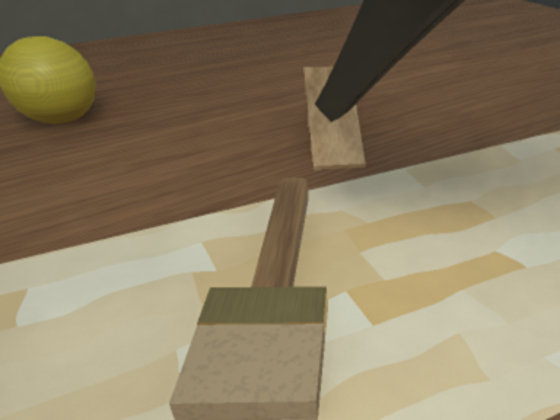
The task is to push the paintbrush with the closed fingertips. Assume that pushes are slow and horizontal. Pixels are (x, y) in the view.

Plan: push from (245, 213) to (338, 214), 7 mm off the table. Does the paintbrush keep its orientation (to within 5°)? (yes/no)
no
